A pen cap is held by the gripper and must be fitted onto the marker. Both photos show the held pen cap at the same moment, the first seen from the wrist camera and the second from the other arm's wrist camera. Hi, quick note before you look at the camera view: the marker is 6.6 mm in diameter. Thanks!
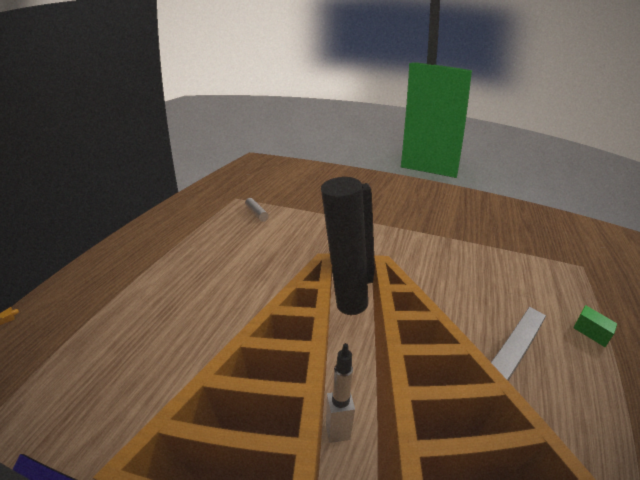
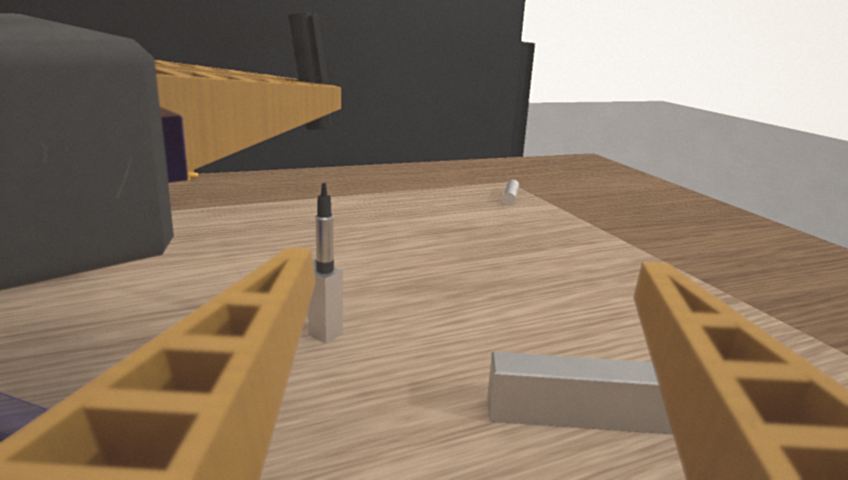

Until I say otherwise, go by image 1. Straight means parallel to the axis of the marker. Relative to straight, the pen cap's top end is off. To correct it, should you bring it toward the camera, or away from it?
away
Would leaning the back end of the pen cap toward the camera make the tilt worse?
Yes
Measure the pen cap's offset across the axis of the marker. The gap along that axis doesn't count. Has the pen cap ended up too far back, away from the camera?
No
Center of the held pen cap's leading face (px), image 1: (352, 303)
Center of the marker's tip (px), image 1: (345, 345)
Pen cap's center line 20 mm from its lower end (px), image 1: (348, 258)
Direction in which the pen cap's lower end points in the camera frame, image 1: [0.12, 0.80, 0.59]
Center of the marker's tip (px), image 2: (323, 183)
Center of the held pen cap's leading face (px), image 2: (318, 127)
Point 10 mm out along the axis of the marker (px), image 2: (323, 160)
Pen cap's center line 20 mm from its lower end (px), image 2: (311, 78)
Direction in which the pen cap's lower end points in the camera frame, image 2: [0.10, 0.94, 0.32]
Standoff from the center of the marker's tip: 24.6 mm
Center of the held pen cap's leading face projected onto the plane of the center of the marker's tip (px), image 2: (319, 184)
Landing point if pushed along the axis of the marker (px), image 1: (348, 350)
